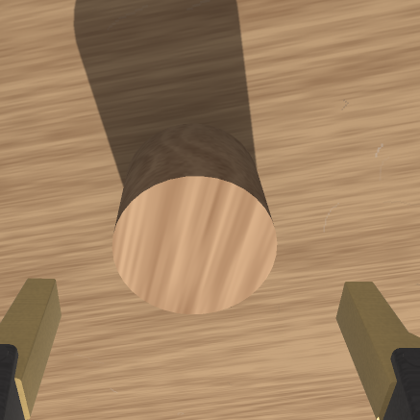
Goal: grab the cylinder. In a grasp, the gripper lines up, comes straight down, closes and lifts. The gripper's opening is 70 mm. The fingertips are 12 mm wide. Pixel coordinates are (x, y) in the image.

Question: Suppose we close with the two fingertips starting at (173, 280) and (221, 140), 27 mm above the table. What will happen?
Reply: It's held firmly, and lifts cleanly.
